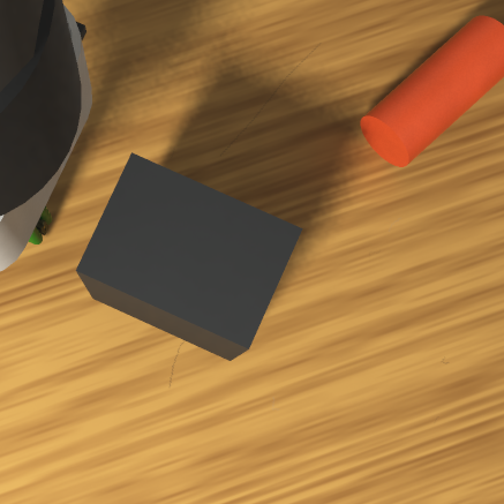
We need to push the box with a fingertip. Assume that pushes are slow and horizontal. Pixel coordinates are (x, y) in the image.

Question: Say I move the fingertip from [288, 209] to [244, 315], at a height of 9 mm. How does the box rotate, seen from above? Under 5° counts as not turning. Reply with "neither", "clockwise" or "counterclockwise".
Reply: clockwise
